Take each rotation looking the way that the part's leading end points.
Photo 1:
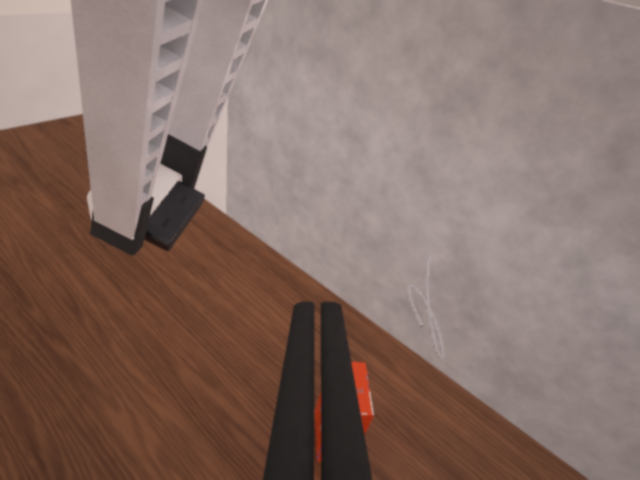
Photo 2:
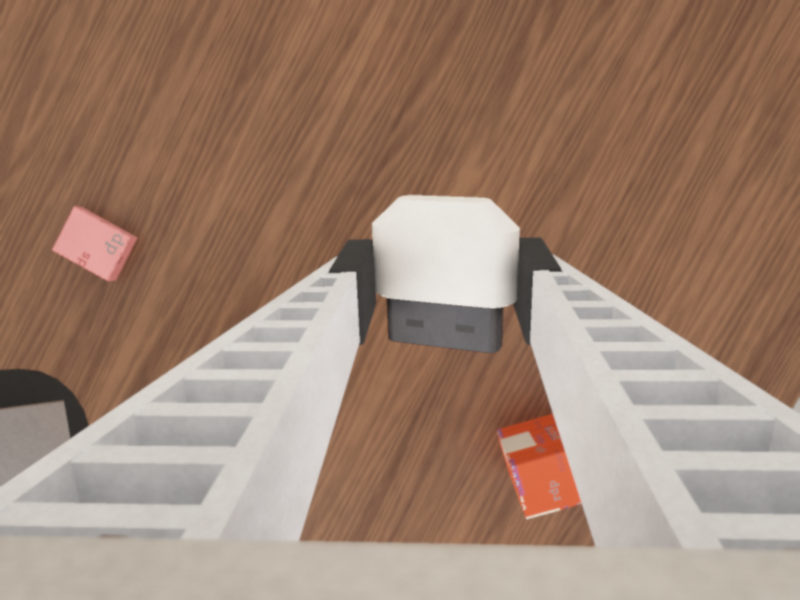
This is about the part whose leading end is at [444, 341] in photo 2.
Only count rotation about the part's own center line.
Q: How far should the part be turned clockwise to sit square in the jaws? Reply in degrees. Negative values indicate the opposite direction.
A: -17
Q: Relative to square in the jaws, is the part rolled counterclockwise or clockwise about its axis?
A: clockwise
